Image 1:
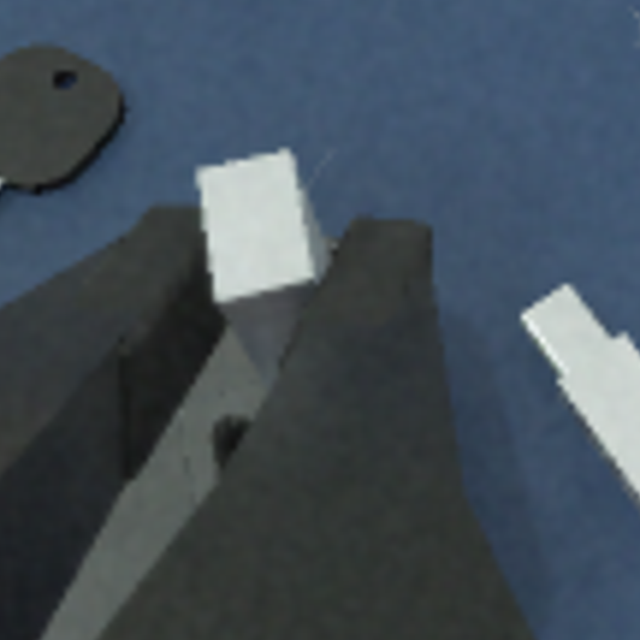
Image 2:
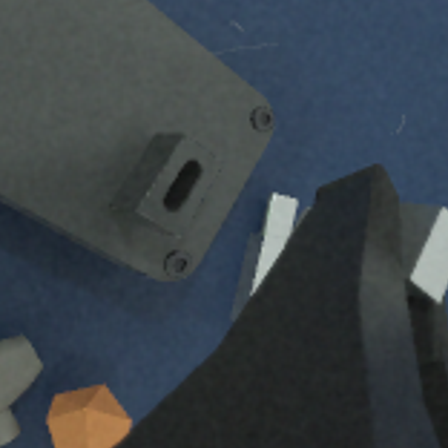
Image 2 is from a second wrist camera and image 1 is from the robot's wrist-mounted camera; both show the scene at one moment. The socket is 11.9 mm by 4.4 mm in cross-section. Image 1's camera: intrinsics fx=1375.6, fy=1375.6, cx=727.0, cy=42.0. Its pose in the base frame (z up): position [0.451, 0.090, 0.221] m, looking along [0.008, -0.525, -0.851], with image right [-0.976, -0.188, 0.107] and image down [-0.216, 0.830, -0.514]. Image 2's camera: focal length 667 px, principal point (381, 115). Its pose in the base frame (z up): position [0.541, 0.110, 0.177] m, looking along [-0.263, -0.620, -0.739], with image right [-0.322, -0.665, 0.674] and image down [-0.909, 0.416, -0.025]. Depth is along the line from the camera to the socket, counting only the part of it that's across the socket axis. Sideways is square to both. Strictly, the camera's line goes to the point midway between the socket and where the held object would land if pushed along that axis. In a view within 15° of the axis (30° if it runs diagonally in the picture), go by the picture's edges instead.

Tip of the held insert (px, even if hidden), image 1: (318, 363)
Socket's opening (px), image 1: (237, 462)
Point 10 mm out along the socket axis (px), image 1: (221, 441)
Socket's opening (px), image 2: (183, 185)
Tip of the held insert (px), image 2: (298, 229)
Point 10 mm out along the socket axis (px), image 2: (205, 188)
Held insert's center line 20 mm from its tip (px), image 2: (363, 241)
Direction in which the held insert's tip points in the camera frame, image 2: [-0.67, 0.03, 0.74]
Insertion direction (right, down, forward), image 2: [-0.67, 0.02, 0.74]
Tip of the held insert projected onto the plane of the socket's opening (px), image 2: (229, 217)
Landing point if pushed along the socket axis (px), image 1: (349, 429)

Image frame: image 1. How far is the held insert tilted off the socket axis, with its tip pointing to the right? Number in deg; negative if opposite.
0

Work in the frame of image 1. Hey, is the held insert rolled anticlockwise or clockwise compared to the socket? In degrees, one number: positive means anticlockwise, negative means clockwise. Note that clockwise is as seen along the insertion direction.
-2

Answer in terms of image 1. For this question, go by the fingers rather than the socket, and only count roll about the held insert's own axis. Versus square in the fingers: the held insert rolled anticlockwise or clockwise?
Anticlockwise

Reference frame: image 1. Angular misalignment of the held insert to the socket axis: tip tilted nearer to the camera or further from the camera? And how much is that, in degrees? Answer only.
0°
